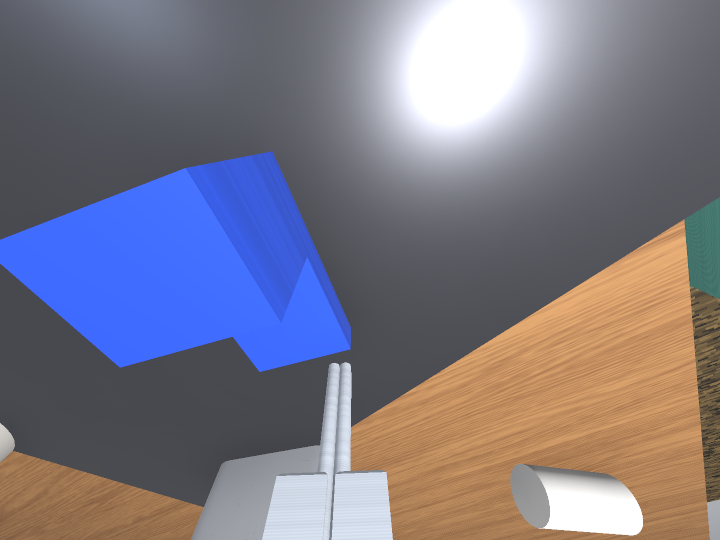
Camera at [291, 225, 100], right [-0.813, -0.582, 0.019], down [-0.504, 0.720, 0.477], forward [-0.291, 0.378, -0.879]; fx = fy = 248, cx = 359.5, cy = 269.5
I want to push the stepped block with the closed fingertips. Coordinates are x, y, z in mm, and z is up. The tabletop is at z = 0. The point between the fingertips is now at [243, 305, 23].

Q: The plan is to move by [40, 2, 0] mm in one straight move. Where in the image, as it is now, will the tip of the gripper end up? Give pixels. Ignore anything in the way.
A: [256, 335]

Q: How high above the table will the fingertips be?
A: 23 mm

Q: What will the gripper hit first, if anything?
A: Nothing
